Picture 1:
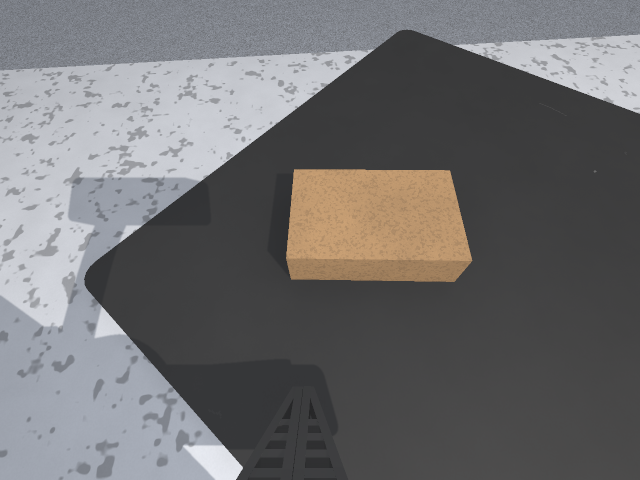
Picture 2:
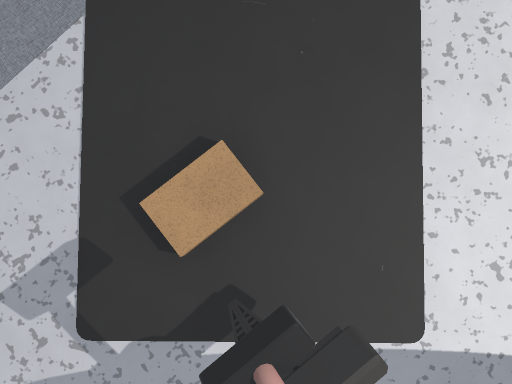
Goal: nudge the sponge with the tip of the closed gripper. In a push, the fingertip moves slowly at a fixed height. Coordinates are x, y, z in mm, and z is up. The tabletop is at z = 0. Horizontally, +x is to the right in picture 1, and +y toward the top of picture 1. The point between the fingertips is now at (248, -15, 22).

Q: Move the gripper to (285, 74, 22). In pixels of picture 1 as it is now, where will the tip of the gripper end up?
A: (370, 224)

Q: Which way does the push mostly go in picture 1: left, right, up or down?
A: up

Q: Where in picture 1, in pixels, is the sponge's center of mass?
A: (371, 223)

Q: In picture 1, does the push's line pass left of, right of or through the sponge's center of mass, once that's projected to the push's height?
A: Through it

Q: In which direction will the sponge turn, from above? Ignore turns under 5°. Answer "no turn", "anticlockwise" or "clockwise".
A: no turn
